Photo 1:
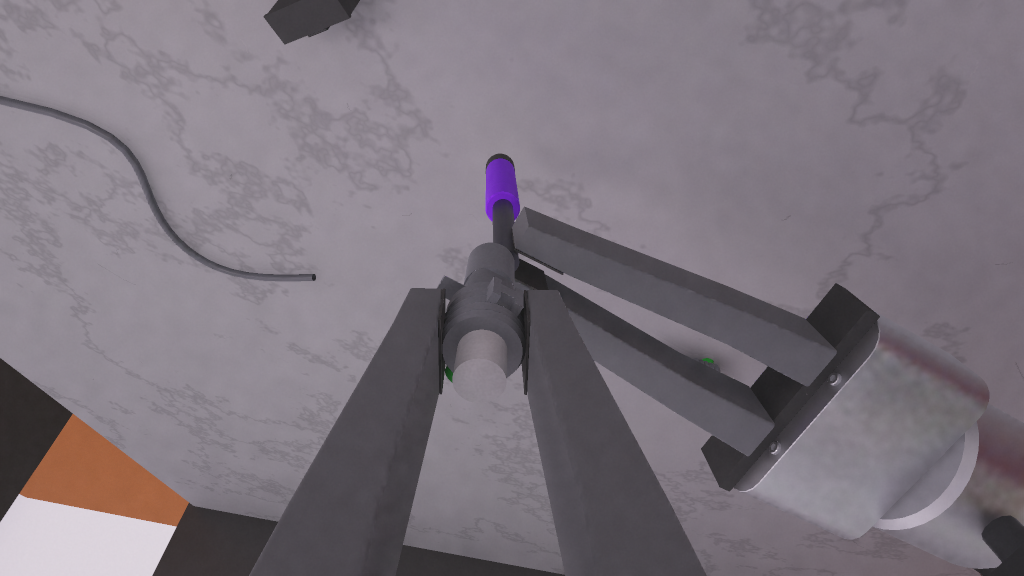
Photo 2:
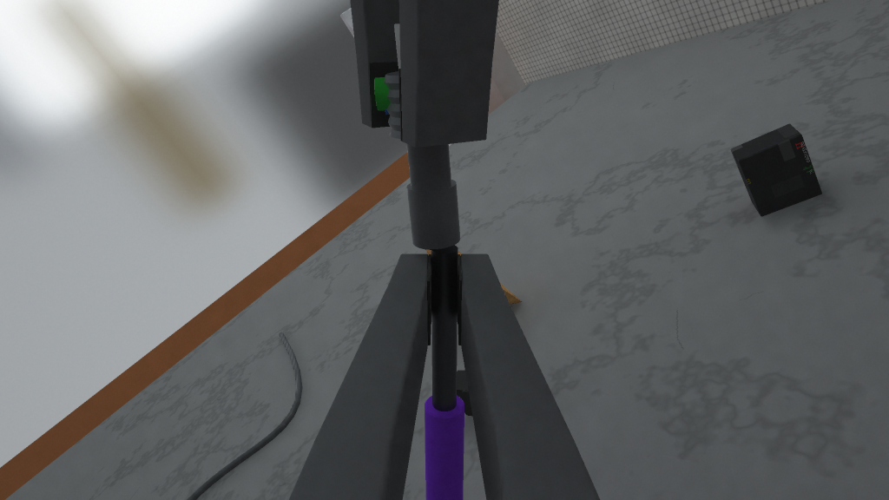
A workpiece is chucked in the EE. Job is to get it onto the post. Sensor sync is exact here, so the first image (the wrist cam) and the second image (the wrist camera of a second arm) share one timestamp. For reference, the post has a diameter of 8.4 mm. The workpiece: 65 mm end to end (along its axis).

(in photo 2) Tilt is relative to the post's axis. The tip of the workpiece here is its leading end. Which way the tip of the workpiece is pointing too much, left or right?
It points too much to the right.

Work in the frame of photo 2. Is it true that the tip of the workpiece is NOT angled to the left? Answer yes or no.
yes

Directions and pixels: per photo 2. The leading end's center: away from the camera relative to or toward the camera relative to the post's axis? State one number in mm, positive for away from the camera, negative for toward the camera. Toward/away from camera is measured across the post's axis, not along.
+4
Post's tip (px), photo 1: (506, 262)
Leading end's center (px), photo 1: (491, 263)
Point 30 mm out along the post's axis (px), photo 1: (509, 301)
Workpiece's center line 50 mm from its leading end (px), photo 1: (482, 347)
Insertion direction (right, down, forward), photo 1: [-0.03, -0.40, 0.91]
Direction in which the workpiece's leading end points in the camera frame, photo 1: [0.01, -0.46, 0.89]
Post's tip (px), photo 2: (444, 248)
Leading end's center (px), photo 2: (436, 241)
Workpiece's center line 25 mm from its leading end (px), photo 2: (429, 163)
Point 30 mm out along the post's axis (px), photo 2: (444, 152)
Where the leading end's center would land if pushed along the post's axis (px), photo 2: (436, 243)
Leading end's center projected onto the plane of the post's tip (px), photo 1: (491, 262)

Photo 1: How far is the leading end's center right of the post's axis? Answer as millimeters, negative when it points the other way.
-5

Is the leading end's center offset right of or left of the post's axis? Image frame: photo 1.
Left
